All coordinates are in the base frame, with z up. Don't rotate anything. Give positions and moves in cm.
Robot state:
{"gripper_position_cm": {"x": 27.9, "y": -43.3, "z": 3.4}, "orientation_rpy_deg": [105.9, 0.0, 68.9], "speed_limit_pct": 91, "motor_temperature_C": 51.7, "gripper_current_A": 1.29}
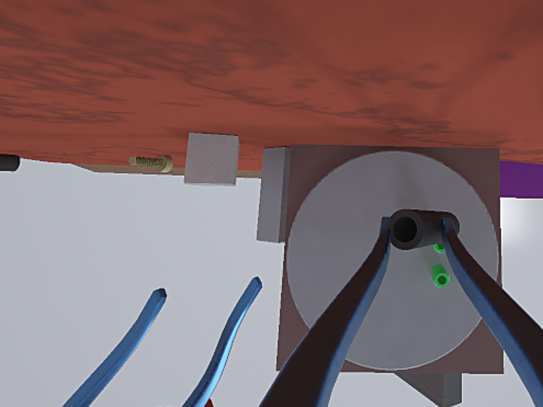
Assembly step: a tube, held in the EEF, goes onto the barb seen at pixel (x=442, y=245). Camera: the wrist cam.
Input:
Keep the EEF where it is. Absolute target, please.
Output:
{"x": 27.9, "y": -43.3, "z": 3.4}
